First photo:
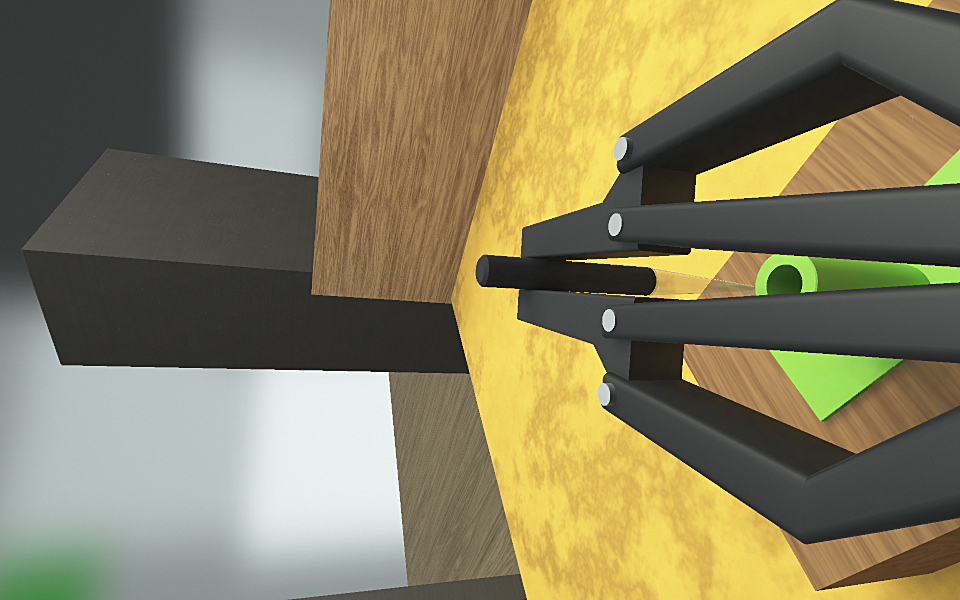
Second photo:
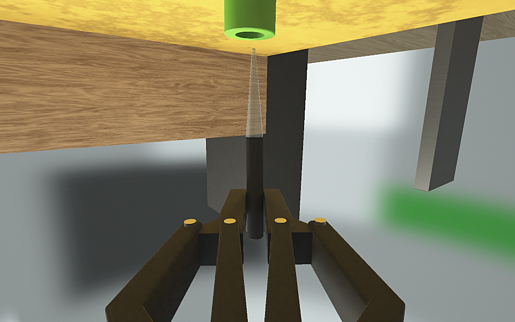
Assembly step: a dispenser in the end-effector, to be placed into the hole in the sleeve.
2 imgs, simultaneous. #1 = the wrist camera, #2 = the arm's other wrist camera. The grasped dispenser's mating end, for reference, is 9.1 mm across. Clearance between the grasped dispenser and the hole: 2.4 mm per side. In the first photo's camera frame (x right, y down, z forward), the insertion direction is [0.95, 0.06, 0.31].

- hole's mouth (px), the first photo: [783, 284]
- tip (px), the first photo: [752, 288]
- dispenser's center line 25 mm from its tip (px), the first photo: [696, 284]
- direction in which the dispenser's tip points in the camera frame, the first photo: [0.94, 0.04, 0.34]
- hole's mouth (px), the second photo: [249, 35]
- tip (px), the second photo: [253, 48]
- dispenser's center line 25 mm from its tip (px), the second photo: [254, 100]
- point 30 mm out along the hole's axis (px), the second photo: [249, 100]
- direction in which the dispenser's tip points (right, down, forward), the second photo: [-0.01, -0.98, -0.19]
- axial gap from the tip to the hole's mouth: 4.6 mm
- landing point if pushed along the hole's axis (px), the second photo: [253, 39]
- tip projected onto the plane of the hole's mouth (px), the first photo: [762, 289]

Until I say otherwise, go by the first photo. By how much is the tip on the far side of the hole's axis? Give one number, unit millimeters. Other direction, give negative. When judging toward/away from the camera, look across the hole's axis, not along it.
8.0

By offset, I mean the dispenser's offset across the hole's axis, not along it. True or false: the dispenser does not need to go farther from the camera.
True

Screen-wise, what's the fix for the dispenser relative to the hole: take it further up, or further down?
Take it further up on the screen.

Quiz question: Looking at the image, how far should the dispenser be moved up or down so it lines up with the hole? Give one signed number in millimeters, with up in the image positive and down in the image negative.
+2.3 mm

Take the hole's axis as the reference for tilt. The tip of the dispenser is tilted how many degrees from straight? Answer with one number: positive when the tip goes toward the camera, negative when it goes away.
-2°

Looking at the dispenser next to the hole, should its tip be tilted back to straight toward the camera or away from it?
Its tip should be tilted back toward the camera.

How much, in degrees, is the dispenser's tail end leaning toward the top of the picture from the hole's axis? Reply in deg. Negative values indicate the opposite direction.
-1

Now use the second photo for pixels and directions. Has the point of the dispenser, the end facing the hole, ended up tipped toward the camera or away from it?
Away from it
